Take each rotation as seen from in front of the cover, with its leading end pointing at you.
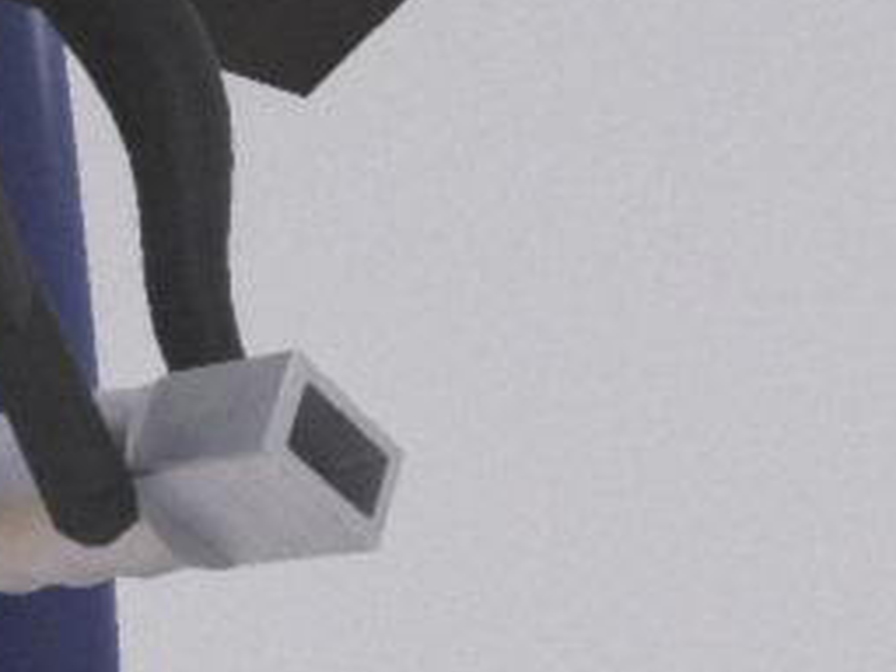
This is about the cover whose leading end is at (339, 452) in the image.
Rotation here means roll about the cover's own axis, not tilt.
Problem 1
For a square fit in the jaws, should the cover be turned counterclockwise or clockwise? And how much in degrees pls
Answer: 30° counterclockwise
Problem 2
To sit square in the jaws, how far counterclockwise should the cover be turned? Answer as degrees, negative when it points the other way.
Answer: 30
